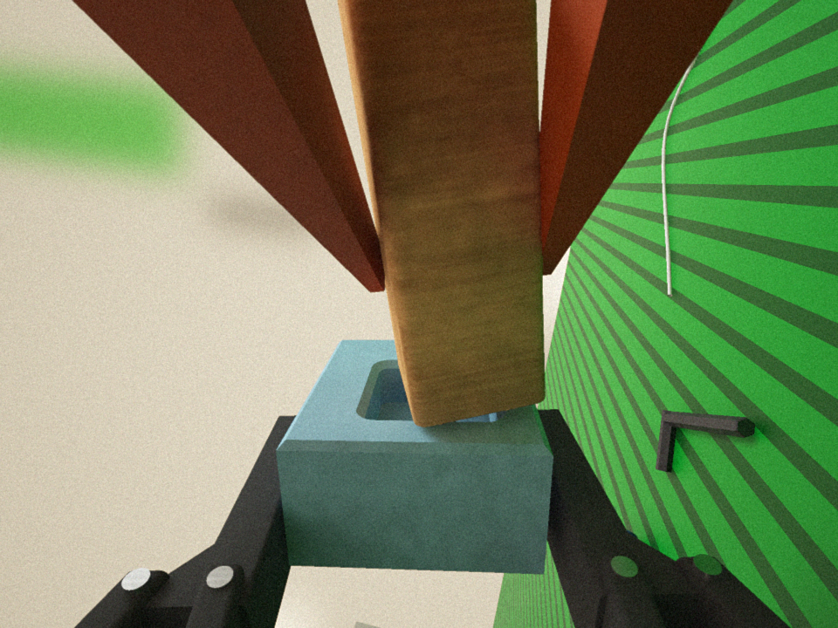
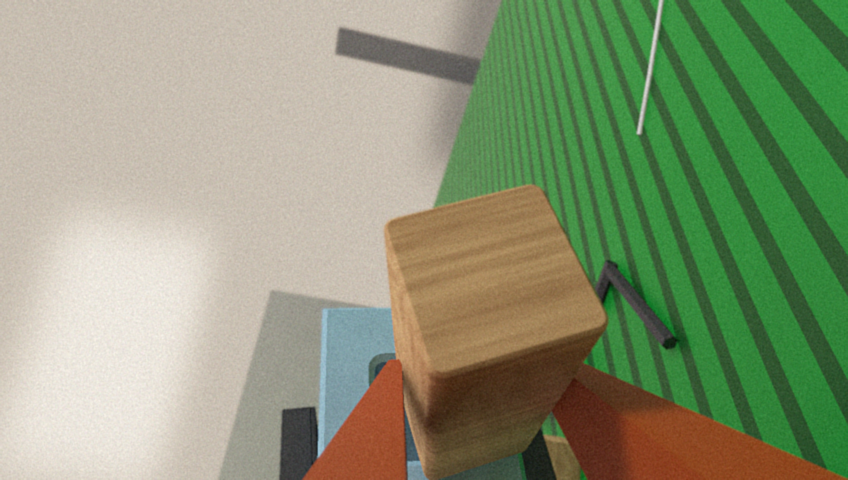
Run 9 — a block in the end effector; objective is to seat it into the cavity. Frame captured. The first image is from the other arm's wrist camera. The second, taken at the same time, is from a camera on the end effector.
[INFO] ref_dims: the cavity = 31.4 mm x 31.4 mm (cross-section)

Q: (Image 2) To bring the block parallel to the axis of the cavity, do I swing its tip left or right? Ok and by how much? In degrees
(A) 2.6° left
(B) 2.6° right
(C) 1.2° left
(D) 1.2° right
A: A

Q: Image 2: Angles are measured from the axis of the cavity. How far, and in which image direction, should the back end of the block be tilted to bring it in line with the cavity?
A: 2.6° to the right

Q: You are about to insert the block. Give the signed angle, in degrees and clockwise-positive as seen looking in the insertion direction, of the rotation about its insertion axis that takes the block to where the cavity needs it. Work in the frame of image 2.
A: +12.5°

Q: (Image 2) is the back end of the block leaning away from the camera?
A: no

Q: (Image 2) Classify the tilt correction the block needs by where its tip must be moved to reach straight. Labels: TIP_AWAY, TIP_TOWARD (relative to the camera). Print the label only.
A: TIP_TOWARD
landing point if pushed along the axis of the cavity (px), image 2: [459, 419]
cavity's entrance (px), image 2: [429, 404]
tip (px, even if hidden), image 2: [461, 413]
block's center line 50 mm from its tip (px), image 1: [445, 176]
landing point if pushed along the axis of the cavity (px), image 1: [465, 395]
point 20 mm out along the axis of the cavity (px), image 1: [431, 313]
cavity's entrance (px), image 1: [432, 386]

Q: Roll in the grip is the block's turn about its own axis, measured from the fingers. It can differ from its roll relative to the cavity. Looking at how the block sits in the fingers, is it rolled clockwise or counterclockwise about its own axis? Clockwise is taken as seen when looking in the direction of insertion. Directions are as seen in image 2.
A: counterclockwise
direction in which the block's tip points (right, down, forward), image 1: [0.13, 0.90, 0.43]

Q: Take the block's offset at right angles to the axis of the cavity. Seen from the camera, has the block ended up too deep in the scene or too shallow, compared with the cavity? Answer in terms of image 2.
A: Too shallow

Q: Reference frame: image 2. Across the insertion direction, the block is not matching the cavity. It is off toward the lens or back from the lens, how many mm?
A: Toward the lens, 1.4 mm.
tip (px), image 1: [466, 381]
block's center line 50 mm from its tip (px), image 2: [475, 348]
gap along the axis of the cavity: 4.0 mm

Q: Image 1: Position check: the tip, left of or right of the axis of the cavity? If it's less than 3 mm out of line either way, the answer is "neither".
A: right

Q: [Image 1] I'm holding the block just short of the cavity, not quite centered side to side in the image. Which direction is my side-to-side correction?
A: Leftward.
